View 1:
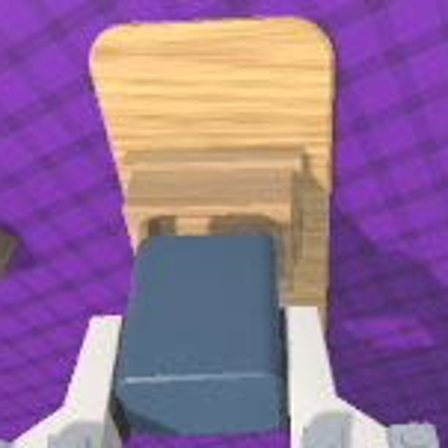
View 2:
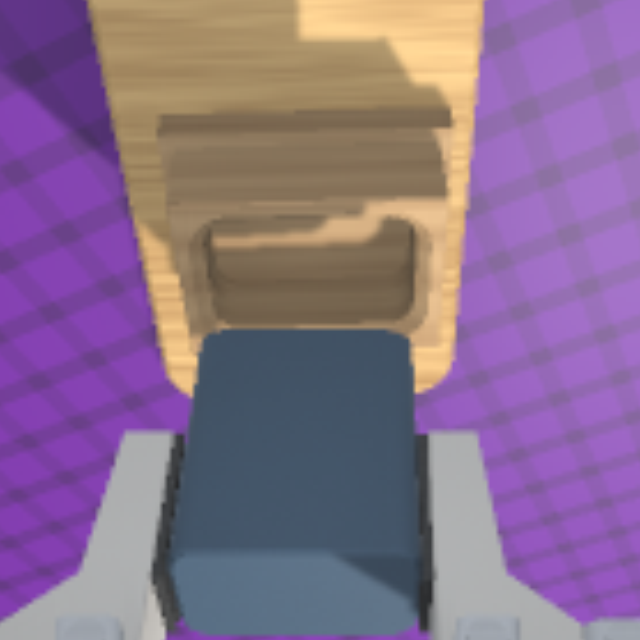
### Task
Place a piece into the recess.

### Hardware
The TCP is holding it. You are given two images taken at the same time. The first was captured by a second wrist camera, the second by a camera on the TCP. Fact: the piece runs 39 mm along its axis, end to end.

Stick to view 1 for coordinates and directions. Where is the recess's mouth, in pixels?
(212, 253)

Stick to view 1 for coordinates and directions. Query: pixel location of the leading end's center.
(209, 264)

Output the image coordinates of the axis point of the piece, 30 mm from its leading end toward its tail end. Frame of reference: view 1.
(203, 370)

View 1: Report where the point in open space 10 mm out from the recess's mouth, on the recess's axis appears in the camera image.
(209, 282)

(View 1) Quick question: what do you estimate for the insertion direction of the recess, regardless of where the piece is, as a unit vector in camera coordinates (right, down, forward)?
[0.05, -0.78, 0.62]

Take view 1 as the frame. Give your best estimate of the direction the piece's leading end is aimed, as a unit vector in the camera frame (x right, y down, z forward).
[0.00, -0.78, 0.62]

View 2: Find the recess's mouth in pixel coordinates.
(312, 282)

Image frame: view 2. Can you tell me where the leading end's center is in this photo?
(308, 376)

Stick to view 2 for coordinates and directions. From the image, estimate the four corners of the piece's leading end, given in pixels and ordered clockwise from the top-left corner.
(202, 330), (408, 330), (405, 417), (216, 417)

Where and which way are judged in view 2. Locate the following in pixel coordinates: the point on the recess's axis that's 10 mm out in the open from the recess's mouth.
(314, 327)

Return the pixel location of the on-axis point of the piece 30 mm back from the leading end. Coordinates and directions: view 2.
(299, 539)

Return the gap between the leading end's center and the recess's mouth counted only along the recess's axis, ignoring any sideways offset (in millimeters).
12 mm

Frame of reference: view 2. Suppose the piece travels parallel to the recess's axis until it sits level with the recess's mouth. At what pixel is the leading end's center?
(307, 322)

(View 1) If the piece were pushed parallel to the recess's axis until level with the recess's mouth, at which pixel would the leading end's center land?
(214, 229)

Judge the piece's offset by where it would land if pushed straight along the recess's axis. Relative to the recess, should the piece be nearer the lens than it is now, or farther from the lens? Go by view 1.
Farther

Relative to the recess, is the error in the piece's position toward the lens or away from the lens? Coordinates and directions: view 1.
Toward the lens

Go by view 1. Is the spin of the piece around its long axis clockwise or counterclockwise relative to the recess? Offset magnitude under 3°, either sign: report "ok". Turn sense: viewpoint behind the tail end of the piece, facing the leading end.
ok
